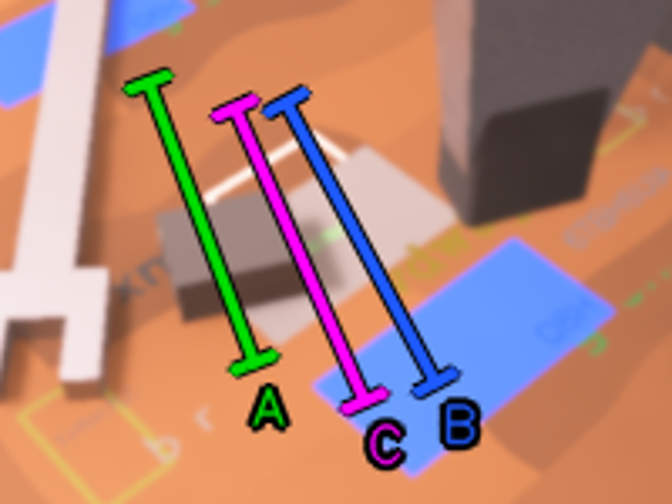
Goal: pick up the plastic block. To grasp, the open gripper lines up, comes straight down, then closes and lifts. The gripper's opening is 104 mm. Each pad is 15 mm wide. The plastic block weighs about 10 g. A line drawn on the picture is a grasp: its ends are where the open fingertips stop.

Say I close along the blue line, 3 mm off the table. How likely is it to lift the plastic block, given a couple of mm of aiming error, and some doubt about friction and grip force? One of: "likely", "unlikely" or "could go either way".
unlikely
